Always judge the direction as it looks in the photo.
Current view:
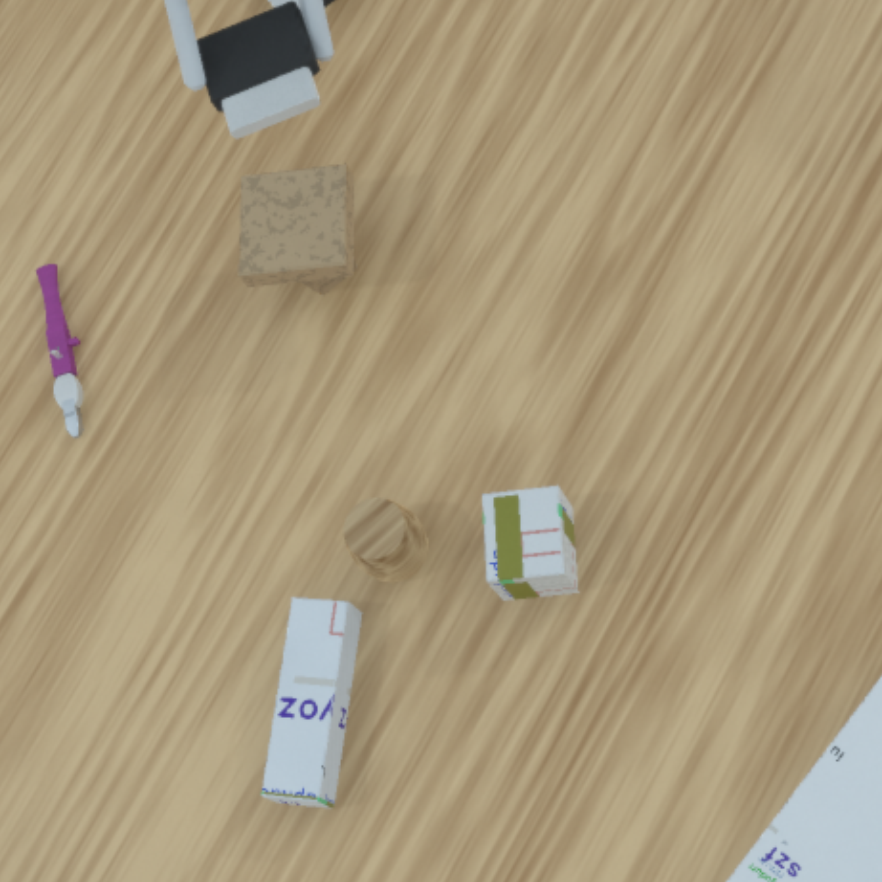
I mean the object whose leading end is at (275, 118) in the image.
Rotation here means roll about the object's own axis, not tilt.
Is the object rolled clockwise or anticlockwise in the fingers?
Anticlockwise
